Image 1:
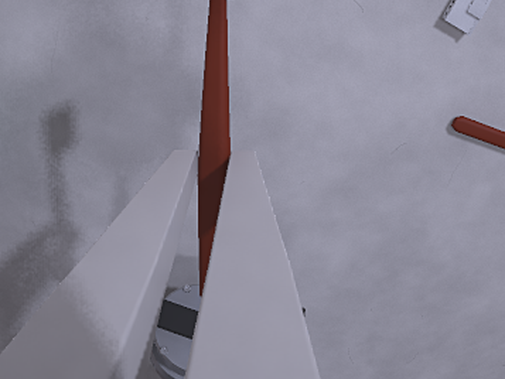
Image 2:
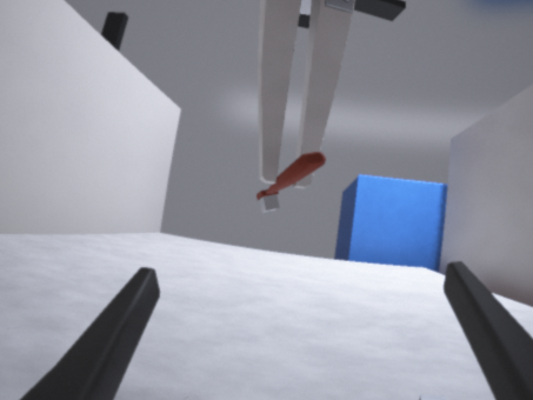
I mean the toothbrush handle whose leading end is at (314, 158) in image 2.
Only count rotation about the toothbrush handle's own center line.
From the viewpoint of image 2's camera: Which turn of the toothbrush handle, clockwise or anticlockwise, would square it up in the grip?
Clockwise
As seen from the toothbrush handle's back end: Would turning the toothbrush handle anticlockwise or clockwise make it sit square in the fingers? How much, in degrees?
Anticlockwise, 19°
